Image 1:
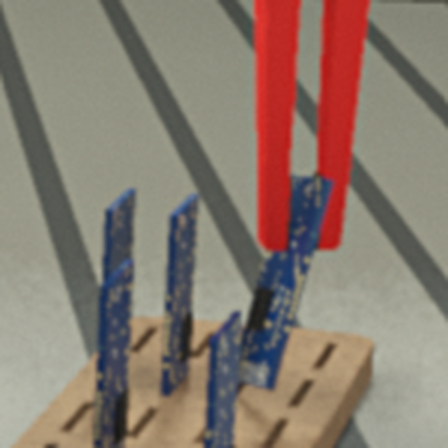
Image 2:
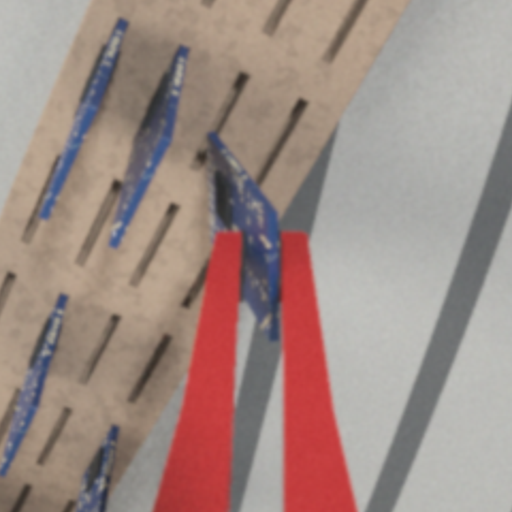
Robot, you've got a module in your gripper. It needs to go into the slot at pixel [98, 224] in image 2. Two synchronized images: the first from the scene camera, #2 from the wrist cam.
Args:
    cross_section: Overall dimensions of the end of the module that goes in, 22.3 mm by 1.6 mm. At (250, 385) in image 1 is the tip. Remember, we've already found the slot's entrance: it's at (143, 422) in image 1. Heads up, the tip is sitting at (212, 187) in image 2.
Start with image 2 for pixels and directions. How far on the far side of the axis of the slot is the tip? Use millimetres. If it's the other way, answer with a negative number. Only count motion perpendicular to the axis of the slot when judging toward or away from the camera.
-15.6
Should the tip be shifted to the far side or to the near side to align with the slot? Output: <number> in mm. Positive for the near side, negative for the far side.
-15.6
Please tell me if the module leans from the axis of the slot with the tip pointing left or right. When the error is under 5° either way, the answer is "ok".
Left
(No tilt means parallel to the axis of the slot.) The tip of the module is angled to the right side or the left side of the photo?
It is angled to the left side.
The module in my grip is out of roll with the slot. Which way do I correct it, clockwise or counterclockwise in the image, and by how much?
Clockwise, by 26°.
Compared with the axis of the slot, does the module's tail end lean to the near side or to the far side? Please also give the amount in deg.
Near side, 13°
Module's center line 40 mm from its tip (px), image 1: (310, 178)
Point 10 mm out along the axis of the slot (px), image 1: (145, 368)
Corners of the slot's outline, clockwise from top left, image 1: (149, 406), (161, 407), (137, 438), (124, 437)
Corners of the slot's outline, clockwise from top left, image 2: (114, 177), (124, 182), (83, 267), (73, 263)
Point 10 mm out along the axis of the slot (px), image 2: (90, 252)
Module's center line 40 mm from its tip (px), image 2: (273, 279)
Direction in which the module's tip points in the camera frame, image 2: [-0.28, -0.32, 0.90]
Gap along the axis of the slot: 3.5 mm
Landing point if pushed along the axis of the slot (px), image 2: (213, 177)
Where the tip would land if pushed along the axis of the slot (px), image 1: (249, 403)
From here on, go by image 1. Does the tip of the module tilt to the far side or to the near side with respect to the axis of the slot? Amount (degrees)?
Near side, 14°
